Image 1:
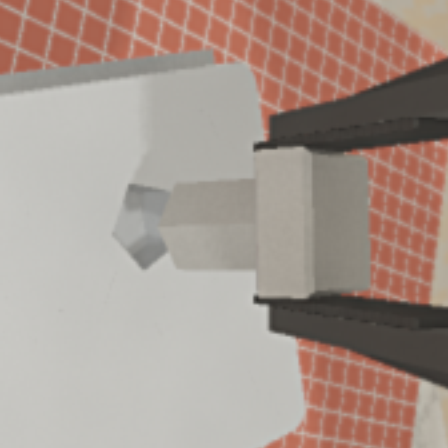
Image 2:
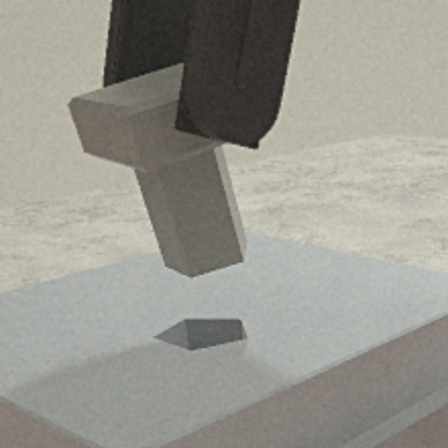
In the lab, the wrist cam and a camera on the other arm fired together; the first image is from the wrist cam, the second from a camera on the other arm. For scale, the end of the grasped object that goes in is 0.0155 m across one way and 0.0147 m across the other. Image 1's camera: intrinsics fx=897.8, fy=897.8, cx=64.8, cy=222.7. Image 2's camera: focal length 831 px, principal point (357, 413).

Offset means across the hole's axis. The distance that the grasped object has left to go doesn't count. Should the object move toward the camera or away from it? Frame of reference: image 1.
away
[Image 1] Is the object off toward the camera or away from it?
toward
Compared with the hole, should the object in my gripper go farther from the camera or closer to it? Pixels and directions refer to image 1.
It should go farther from the camera.
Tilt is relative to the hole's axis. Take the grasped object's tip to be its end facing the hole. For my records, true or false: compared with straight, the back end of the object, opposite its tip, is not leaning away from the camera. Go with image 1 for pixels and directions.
False
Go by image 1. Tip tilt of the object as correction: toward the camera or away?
As correction, the tip should be tilted 12° away from the camera.
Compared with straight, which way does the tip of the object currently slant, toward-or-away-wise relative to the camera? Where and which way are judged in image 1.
Toward the camera
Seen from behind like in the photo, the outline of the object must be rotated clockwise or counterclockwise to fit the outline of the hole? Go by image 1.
counterclockwise
